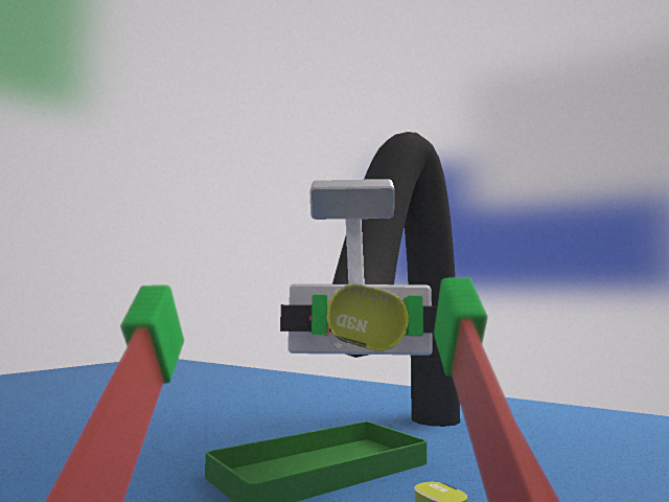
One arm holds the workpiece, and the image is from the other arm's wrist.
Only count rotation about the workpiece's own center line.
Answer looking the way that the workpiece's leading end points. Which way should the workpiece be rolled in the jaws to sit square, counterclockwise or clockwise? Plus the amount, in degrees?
clockwise, 14°
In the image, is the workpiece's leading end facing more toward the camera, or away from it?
toward
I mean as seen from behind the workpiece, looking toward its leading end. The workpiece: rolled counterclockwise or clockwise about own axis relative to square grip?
counterclockwise
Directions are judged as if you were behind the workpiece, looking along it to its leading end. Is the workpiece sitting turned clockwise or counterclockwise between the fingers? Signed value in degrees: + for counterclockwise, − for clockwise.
14
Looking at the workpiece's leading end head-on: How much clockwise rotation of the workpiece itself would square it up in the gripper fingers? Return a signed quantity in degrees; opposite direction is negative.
-14
